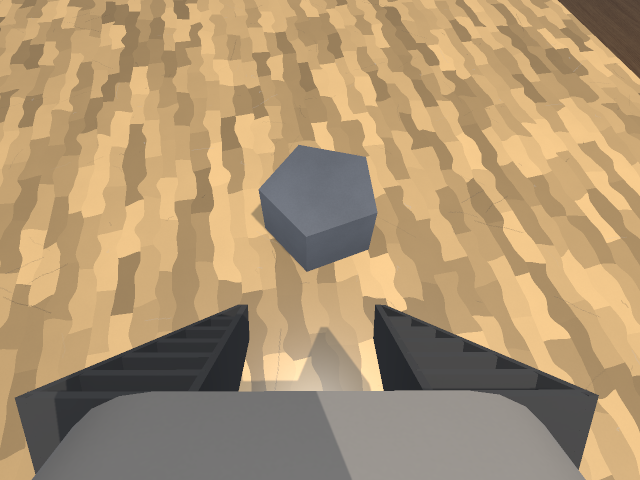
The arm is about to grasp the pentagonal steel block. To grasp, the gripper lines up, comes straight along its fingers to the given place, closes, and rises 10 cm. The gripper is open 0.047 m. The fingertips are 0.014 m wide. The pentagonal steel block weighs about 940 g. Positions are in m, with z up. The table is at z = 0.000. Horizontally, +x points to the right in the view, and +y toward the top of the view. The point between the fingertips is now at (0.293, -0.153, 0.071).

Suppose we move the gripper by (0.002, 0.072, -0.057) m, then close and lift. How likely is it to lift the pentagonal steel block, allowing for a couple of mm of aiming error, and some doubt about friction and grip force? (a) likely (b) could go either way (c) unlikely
c

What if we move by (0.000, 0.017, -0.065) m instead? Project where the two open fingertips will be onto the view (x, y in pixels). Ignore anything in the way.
(268, 334) and (355, 334)

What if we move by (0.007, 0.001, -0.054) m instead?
(278, 359) and (373, 359)
